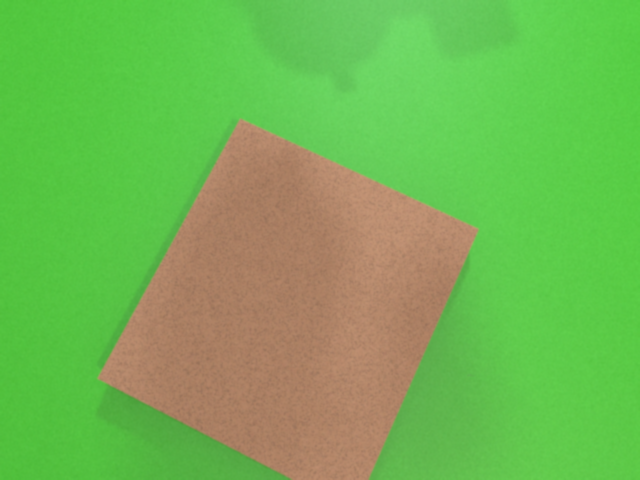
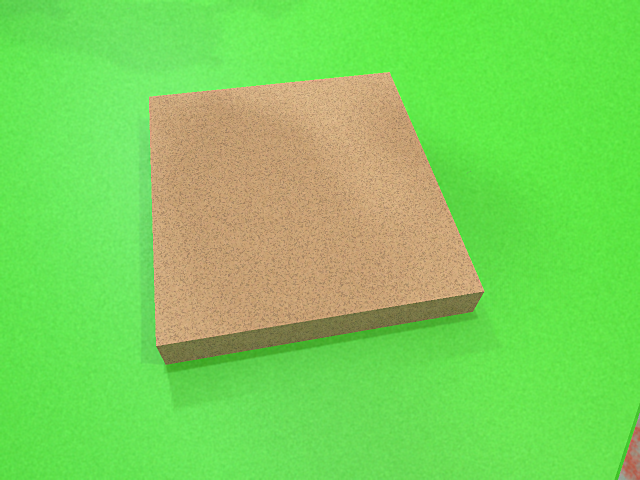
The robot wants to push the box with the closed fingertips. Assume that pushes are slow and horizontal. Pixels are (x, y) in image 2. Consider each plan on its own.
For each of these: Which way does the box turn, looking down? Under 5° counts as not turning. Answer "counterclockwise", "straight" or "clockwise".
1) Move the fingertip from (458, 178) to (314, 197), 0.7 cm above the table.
straight
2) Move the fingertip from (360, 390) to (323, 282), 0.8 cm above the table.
straight
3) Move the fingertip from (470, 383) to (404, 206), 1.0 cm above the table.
counterclockwise
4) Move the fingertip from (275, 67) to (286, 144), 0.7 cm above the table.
straight
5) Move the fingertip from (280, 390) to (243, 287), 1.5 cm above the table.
clockwise
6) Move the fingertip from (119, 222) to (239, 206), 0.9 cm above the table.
straight
